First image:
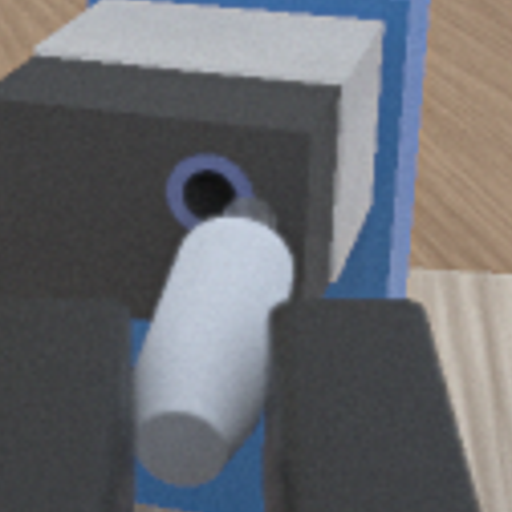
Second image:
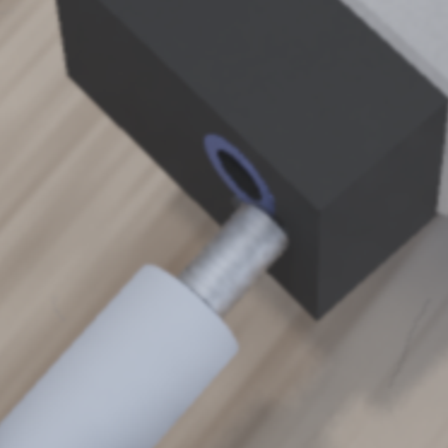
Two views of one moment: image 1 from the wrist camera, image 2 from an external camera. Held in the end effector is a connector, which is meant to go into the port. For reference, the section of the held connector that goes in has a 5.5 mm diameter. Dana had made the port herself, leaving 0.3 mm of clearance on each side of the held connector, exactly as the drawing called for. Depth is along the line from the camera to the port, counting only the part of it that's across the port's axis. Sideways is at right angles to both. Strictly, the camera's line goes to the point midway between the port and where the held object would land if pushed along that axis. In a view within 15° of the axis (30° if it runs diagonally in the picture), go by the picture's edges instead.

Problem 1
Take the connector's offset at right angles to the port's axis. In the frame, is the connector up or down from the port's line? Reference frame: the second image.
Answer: It's down from the line in the frame.

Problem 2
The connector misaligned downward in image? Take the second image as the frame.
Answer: Yes

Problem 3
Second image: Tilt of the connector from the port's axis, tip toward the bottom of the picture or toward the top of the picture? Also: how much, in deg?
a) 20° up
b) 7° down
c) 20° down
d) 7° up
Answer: d

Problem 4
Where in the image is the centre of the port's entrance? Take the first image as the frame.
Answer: (209, 196)

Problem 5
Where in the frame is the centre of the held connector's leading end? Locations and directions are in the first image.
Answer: (250, 217)

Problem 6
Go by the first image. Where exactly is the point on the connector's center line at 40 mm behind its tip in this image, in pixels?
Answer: (181, 446)

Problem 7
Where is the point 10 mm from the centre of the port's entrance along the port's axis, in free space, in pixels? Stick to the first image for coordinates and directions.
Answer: (182, 234)

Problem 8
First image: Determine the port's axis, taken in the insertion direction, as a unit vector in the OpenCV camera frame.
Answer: [0.28, -0.38, 0.88]

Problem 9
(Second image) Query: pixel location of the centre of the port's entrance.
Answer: (239, 175)

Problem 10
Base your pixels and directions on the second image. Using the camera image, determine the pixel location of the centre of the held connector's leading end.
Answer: (271, 218)

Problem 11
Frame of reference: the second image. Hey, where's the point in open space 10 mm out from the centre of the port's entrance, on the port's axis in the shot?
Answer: (156, 245)

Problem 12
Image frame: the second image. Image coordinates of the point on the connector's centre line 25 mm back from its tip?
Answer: (83, 428)

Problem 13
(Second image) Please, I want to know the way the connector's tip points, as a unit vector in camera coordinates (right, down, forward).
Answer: [0.64, -0.68, 0.36]

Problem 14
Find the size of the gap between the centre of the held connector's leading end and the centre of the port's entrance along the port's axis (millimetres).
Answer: 0 mm

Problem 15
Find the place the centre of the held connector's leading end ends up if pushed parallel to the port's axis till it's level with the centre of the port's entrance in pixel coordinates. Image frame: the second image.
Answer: (273, 215)

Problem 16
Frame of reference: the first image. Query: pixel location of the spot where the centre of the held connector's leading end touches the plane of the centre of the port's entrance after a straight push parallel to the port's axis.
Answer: (251, 215)

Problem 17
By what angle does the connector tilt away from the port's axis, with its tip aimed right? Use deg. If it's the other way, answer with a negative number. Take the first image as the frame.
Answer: -6

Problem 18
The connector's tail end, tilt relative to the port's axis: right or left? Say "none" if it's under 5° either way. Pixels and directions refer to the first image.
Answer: right
